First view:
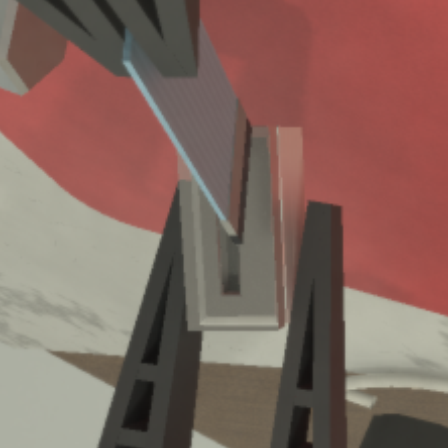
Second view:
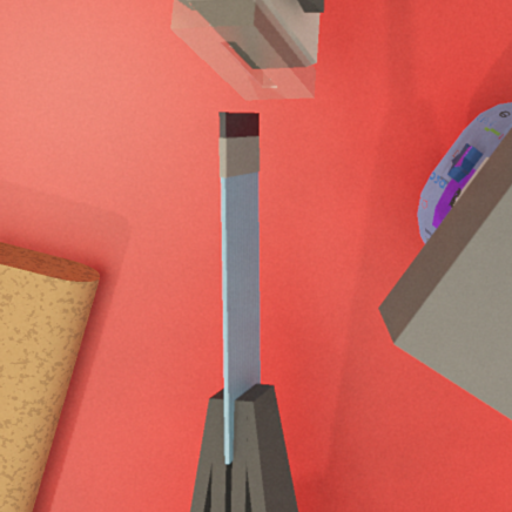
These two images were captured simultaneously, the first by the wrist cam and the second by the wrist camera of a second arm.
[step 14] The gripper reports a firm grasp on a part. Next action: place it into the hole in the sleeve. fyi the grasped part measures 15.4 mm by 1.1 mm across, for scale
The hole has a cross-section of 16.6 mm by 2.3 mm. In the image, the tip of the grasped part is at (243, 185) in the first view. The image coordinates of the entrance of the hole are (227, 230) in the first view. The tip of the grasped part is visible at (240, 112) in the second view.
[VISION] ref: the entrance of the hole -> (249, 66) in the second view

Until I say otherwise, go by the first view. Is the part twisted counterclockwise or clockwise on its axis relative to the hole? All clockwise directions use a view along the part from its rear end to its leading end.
clockwise
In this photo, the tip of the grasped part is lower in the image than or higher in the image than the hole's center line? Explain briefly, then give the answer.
Leading end at (243, 185), hole at (227, 230)
Gap along the axis ≈ 5.1 mm
Pushed straight in, it lands at (252, 184)
Its miss has a component of 46.1 px up in the image
Scale that way ≈ 7.75 px/mm
Offset = 46.1 / 7.75 = 5.9 mm
So: higher
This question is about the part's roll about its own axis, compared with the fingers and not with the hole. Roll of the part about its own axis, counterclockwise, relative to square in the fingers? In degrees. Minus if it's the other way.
-3
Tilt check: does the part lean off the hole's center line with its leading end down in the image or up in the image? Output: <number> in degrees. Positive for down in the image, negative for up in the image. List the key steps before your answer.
Leading end at (243, 185)
30 mm back along its center line: (194, 93)
If it were straight, that would be at (179, 195)
The difference has a component of 101.2 px up in the image
At about 9.61 px/mm, that's 101.2 / 9.61 = 10.5 mm
Its rear end leans asin(10.5 / 30) = 20° that way, so its leading end points down in the image
So: 20
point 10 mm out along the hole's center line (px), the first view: (208, 235)
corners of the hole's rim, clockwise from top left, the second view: (219, 43), (234, 42), (275, 87), (262, 87)
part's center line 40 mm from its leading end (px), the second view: (243, 353)
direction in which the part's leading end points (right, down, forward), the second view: [0.03, -0.99, -0.15]
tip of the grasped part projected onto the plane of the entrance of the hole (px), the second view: (242, 82)
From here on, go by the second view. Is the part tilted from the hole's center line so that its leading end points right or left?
left
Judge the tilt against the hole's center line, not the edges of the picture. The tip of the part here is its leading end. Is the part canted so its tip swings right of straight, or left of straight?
Left
